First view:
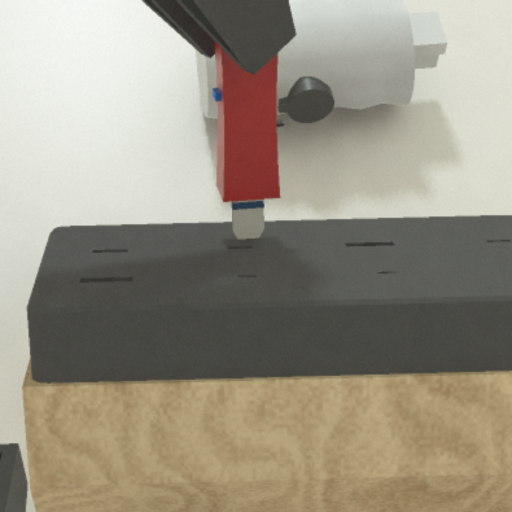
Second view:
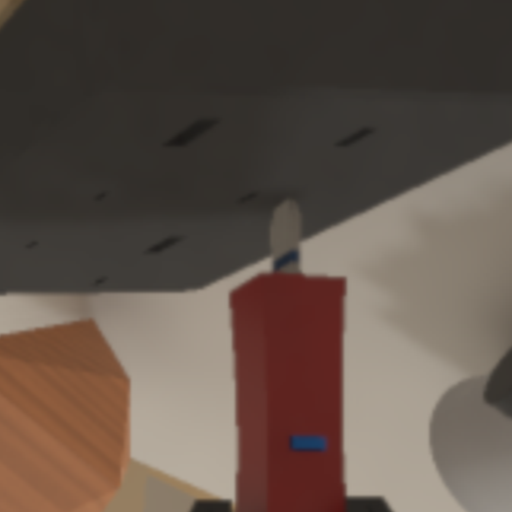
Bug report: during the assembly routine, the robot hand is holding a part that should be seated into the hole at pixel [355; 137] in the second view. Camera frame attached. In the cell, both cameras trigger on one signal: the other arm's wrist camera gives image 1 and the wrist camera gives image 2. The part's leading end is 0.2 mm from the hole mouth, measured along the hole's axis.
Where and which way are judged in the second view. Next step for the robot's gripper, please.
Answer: Tilt the part's tail end 4° right and 4° away from the camera, pivoting on its tip. Roll it 5° clockwise, as seen from its tail end. Move the part 6.6 mm right and 21.1 mm towards the camera. Then guide it straight in.
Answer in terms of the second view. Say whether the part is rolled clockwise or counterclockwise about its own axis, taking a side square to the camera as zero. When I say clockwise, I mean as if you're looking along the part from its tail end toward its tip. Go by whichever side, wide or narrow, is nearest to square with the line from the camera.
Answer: Clockwise
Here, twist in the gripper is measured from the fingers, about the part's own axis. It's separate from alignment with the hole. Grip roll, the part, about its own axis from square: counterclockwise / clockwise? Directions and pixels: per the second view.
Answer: Clockwise
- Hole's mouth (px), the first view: (110, 250)
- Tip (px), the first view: (248, 237)
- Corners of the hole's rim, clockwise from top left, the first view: (92, 250), (127, 249), (127, 251), (92, 252)
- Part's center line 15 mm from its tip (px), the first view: (247, 145)
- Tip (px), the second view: (285, 204)
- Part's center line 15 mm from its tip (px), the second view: (287, 362)
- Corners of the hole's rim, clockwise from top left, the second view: (332, 146), (364, 127), (379, 128), (346, 146)
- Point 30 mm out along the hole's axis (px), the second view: (394, 511)
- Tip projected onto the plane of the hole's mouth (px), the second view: (284, 202)
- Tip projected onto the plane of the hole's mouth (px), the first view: (248, 239)
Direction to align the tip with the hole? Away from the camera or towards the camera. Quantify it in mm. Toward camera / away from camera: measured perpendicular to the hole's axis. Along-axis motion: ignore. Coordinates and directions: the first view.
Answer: 4.8 mm towards
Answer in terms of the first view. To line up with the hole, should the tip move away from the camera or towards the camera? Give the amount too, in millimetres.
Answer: 4.8 mm towards
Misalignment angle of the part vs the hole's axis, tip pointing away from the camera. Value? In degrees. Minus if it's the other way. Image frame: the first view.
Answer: 6
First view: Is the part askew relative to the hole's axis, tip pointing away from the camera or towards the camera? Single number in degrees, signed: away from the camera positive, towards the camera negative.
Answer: 6
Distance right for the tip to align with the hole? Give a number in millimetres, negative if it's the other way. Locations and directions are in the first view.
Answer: -21.5
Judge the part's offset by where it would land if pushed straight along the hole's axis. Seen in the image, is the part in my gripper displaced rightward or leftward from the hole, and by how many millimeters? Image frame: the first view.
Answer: Rightward, 21.5 mm
